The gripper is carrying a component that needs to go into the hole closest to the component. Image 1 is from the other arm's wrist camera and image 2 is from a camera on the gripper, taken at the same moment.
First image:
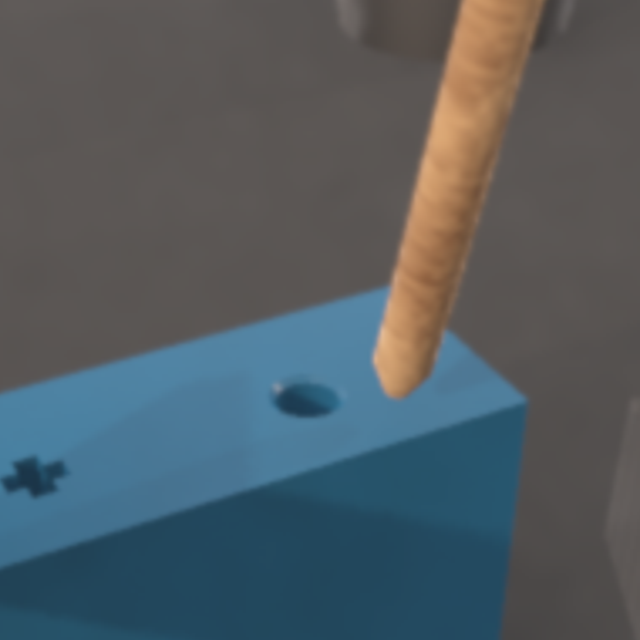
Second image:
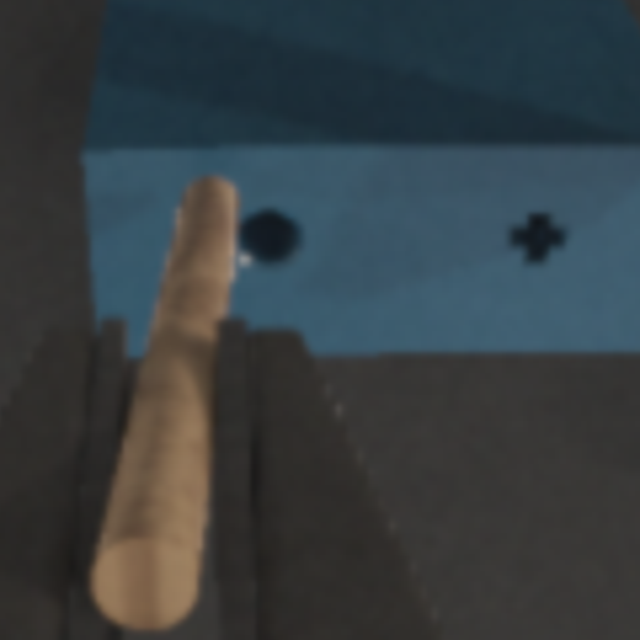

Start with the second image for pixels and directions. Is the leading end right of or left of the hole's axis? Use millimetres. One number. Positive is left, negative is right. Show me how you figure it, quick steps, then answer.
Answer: Leading end at [211, 194], hole at [268, 240]
Gap along the axis ≈ 2.7 mm
Pushed straight in, it lands at [211, 178]
Its miss has a component of 55.0 px left
Scale that way ≈ 12.36 px/mm
Offset = 55.0 / 12.36 = 4.4 mm
Answer: 4.4

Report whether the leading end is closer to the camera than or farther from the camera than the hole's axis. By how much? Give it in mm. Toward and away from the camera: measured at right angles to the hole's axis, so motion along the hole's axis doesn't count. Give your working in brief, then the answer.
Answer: The second image: leading end at [211, 194], hole at [268, 240]
The first image: leading end at [397, 388], hole at [307, 395]
Let g be the gap along the axis, d the offset away from the second image's camera, and s the offset to the right in the second image
s ≈ -4.4 mm
In the second image it looks -3.8 mm out along the axis: 0.51 g + 0.86 d + 0.03 s = -3.8
In the first image it looks 0.5 mm out along the axis: 0.83 g + 0.49 d - 0.26 s = 0.5
Solving: g = 2.7 mm, d = -5.9 mm
Answer: Closer, 5.9 mm

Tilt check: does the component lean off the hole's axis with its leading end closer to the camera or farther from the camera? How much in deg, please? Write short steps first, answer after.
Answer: If it were straight, the component would be seen about 29° from end-on
It's seen about 16° from end-on
Its back end leans 29 - 16 = 13° closer to the camera, so its leading end points farther from the camera
Answer: Farther, 13 degrees

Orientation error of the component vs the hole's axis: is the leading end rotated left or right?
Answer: Right

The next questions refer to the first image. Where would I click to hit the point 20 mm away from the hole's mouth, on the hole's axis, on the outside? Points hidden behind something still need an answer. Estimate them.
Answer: [307, 153]

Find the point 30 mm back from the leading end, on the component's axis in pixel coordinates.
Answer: [495, 28]

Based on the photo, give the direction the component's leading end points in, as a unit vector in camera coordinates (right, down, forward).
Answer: [-0.11, 0.62, 0.78]

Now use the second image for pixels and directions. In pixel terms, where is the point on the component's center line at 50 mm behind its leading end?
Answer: [164, 468]

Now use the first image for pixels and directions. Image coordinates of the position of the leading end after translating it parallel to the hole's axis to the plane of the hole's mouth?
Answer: [395, 417]
